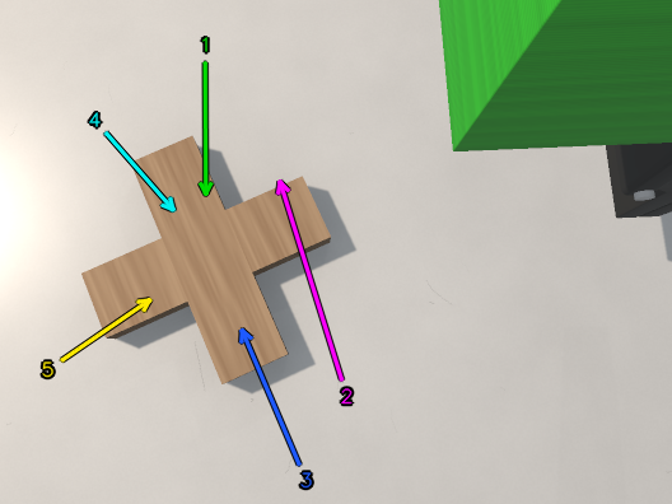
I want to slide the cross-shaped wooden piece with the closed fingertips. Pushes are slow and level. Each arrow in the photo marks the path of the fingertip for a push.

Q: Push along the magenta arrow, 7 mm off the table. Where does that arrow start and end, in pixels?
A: From [341, 379] to [280, 182]

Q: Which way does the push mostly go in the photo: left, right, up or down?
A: up

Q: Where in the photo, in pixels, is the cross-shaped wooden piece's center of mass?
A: [209, 257]

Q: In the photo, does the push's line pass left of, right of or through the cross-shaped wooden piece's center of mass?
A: Right of it

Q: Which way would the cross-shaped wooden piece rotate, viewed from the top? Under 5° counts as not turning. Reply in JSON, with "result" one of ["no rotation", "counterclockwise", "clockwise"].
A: {"result": "counterclockwise"}
